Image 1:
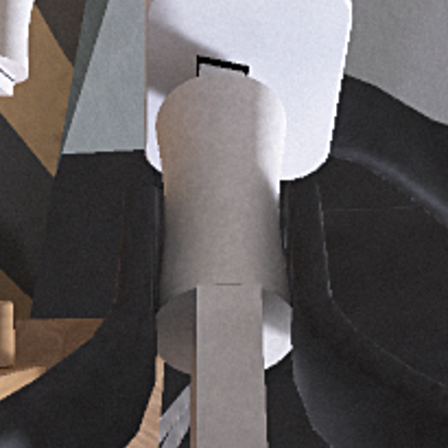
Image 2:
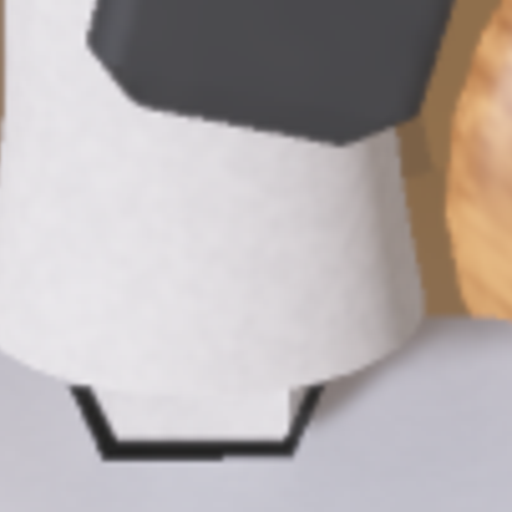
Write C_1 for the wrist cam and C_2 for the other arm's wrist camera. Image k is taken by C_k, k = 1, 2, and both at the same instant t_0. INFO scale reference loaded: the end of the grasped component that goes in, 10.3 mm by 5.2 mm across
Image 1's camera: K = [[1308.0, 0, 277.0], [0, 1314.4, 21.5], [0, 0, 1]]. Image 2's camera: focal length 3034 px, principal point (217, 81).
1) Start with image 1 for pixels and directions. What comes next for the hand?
It's lined up and straight, so guide it straight in.
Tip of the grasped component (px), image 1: (220, 91)
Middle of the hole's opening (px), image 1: (221, 87)
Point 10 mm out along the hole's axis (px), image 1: (222, 156)
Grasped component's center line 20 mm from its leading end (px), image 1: (222, 236)
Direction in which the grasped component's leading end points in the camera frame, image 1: [-0.04, -0.74, 0.68]
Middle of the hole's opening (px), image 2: (197, 421)
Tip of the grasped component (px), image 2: (200, 406)
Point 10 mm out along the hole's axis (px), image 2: (196, 218)
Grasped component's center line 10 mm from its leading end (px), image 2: (199, 203)
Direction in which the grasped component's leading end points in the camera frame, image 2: [0.00, 0.90, 0.45]
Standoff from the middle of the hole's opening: 0.6 mm
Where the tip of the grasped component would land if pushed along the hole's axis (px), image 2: (200, 419)
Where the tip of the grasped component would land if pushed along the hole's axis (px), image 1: (220, 86)
